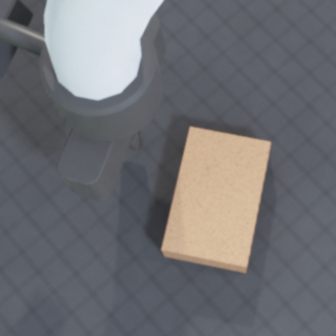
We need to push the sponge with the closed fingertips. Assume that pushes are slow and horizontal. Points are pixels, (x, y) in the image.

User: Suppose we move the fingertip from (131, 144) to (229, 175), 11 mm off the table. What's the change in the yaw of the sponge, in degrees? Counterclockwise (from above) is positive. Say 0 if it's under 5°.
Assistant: -34

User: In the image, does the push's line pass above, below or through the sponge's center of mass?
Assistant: Above it

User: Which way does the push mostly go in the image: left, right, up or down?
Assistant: right
